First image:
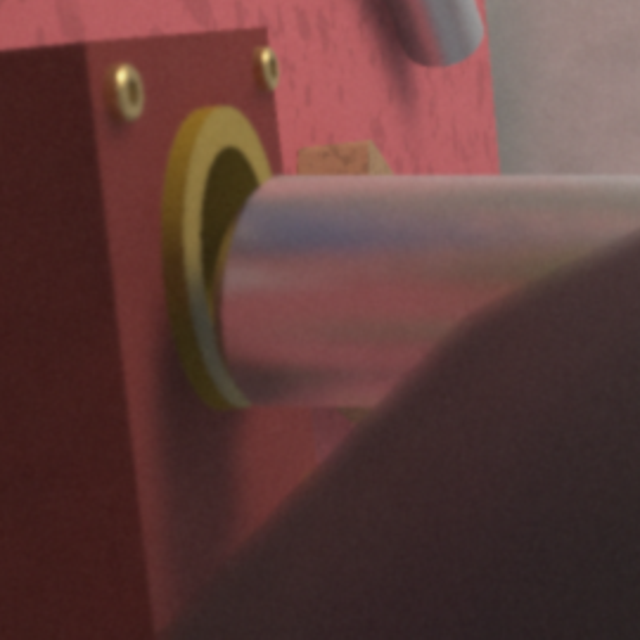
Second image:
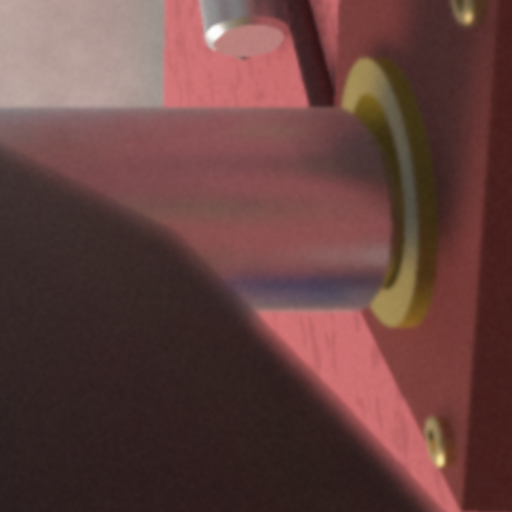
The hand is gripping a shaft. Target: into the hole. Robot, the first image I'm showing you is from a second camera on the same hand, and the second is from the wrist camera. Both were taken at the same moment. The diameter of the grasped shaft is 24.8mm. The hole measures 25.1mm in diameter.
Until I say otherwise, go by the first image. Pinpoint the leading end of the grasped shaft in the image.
(259, 289)
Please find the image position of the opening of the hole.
(238, 254)
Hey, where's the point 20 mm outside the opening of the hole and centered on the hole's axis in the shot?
(420, 232)
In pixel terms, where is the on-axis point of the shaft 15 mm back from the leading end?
(397, 289)
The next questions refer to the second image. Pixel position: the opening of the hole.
(374, 190)
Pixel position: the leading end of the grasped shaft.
(357, 208)
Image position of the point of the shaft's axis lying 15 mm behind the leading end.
(235, 208)
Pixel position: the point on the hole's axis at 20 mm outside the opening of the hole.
(213, 192)
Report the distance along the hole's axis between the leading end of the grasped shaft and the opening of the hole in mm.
5 mm
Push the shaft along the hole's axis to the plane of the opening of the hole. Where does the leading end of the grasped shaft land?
(399, 207)
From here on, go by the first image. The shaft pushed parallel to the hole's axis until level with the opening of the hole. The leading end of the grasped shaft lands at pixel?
(213, 295)
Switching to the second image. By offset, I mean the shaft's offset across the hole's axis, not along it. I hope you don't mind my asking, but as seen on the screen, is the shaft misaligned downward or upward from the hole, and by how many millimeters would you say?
Downward, 2 mm
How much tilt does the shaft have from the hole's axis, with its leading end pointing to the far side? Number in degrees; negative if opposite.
+11
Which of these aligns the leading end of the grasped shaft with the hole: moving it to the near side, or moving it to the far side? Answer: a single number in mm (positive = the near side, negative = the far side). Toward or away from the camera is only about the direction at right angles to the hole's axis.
-10
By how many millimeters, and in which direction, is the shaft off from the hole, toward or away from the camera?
10 mm toward the camera
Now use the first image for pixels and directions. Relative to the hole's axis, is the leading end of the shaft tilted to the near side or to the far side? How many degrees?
8° to the far side
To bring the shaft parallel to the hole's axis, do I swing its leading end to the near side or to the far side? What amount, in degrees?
8° to the near side
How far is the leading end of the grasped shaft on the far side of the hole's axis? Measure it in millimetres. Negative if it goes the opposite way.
-9
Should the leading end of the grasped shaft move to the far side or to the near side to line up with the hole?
Far side
